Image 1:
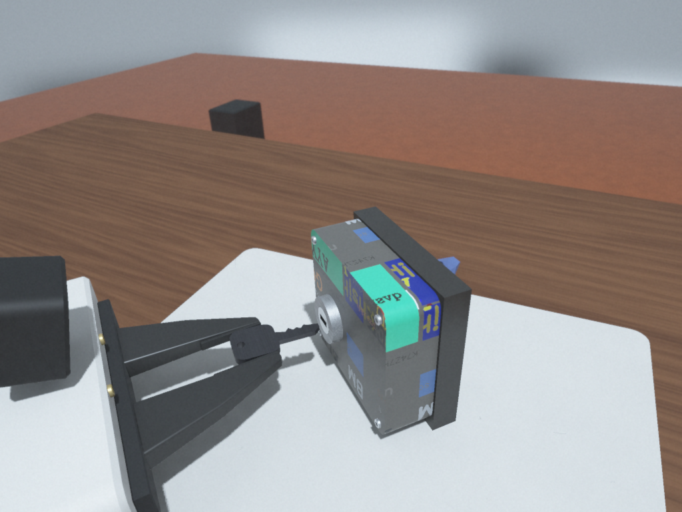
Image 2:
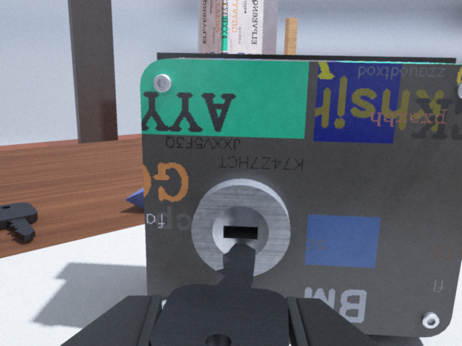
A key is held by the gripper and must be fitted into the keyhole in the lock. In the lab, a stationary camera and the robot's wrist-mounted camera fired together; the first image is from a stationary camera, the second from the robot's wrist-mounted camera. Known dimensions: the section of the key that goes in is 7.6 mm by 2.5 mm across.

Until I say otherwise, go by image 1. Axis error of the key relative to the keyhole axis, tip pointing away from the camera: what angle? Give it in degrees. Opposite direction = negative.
-1

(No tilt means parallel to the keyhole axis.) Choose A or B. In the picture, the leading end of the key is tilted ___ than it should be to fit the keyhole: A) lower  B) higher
A

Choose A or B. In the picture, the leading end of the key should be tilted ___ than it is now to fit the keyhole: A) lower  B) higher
B

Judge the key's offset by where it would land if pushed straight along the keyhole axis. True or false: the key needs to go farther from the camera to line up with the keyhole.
False

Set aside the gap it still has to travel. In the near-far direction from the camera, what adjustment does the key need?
Move it nearer the camera.
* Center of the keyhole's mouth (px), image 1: (323, 320)
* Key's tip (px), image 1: (318, 326)
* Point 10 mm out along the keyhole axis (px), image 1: (304, 326)
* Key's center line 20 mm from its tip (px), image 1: (279, 337)
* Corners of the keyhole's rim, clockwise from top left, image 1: (320, 313), (326, 322), (326, 327), (320, 318)
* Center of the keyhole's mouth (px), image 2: (240, 232)
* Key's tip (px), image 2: (240, 248)
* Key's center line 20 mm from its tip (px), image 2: (231, 291)
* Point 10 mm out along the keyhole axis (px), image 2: (238, 250)
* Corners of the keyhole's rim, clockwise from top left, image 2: (223, 225), (258, 227), (257, 239), (223, 237)
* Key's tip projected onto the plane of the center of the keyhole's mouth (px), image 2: (240, 243)
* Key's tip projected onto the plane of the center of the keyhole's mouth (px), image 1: (323, 325)
